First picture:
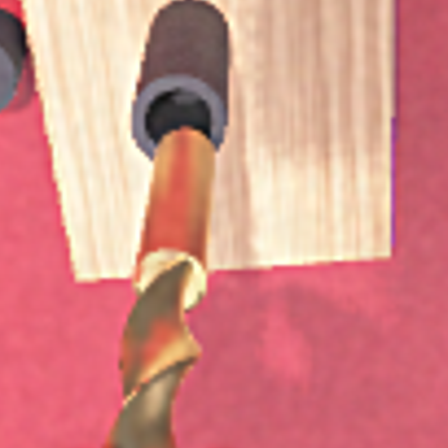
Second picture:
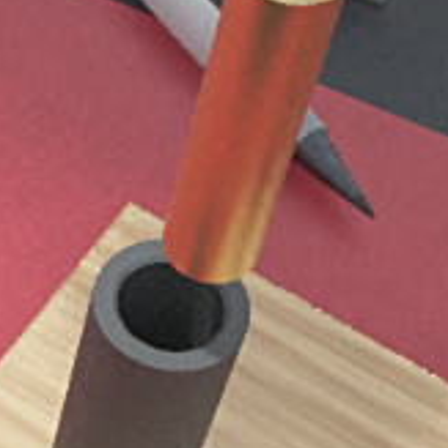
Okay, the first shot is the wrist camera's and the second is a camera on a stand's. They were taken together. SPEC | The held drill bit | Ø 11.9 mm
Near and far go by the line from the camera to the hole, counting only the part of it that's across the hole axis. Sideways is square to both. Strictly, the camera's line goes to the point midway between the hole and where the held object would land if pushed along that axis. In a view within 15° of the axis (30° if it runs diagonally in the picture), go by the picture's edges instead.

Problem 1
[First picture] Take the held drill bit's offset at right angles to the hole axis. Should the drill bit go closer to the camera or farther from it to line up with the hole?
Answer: Closer
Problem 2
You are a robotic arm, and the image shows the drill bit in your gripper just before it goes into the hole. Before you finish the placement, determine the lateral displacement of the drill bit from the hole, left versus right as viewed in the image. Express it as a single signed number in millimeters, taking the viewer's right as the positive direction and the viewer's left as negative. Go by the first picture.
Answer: +2 mm
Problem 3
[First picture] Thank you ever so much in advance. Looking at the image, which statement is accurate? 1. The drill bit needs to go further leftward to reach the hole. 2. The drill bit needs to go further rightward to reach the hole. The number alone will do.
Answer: 1
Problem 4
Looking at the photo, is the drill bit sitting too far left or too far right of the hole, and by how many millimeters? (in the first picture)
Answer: Too far right, 2 mm
